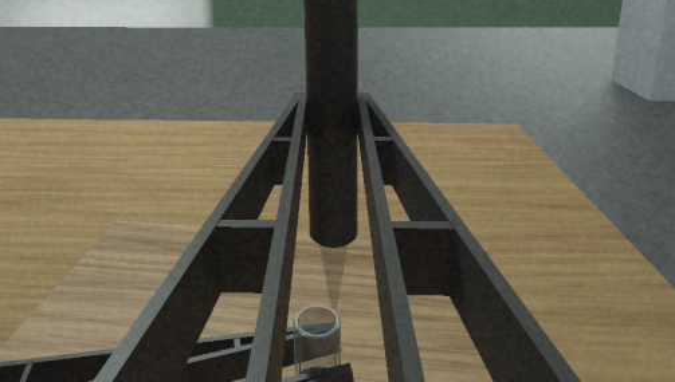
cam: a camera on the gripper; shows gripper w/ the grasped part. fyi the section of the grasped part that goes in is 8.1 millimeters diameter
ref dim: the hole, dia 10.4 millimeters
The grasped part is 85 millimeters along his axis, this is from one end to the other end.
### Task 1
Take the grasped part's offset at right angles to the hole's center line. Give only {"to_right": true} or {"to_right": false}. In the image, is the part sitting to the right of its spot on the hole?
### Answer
{"to_right": true}
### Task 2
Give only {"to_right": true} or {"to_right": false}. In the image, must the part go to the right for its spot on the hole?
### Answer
{"to_right": false}
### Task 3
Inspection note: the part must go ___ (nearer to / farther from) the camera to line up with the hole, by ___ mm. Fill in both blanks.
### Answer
Farther from, 2.6 mm
